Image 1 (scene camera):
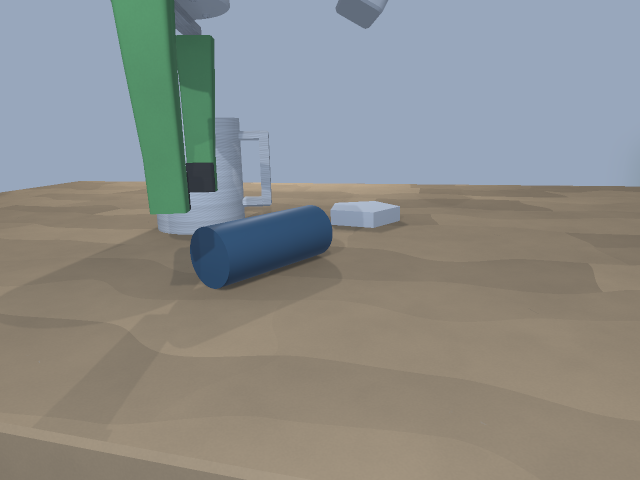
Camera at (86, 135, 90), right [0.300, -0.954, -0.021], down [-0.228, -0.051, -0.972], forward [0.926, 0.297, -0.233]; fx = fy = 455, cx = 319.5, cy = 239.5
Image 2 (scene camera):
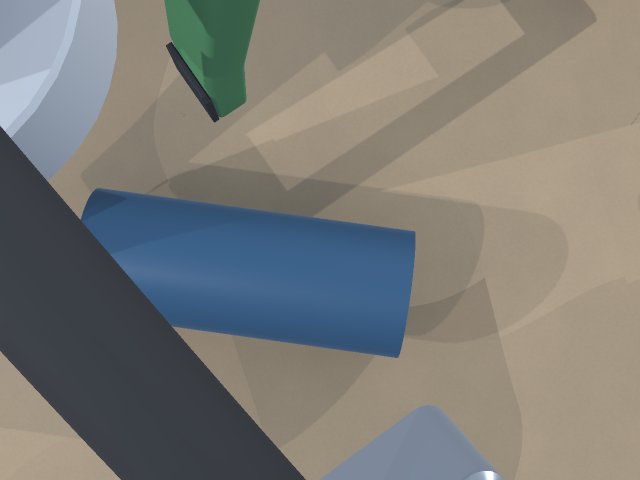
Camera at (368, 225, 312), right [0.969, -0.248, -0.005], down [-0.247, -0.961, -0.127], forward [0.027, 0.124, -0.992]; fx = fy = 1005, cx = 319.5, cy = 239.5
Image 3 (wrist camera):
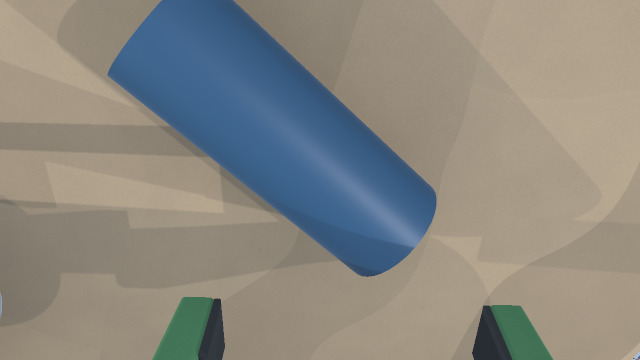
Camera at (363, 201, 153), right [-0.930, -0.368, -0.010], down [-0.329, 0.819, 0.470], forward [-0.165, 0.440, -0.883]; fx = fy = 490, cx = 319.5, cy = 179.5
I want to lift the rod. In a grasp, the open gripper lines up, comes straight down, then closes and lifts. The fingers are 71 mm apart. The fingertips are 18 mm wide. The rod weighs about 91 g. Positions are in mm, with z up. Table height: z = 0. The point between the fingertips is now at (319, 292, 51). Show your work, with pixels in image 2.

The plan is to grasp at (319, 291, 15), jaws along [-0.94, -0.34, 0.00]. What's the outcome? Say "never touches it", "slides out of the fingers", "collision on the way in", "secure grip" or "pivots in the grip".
Open fingertips: (11, 262) and (210, 129)
Their height above the table: 15 mm
Way in: clear.
The fingers overlap it by 22 mm from their tips.
They meet a corner or a slope.
That's too steep for friction to hold.
Answer: slides out of the fingers
